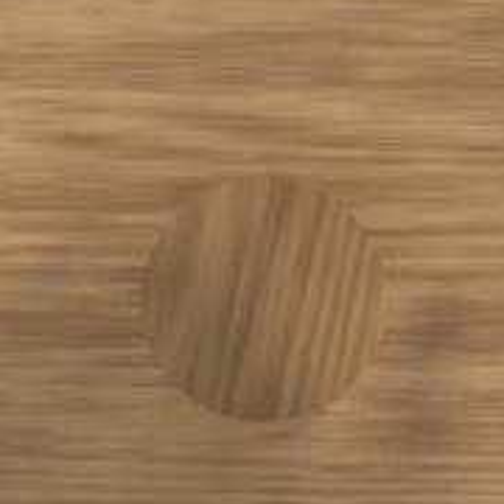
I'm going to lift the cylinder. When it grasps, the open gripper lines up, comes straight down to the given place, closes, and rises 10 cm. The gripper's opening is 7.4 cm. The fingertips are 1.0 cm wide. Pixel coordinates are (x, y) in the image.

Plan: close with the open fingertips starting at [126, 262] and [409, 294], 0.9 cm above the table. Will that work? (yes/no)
yes
